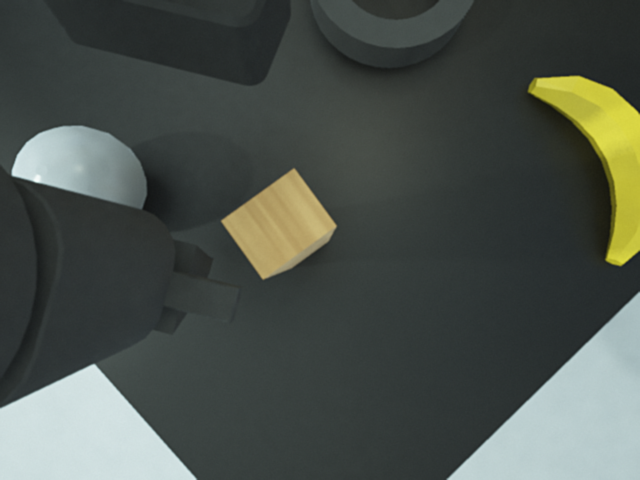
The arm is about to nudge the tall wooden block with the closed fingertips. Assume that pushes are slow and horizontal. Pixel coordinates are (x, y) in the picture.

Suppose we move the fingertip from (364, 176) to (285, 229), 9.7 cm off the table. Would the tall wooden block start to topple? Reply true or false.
true
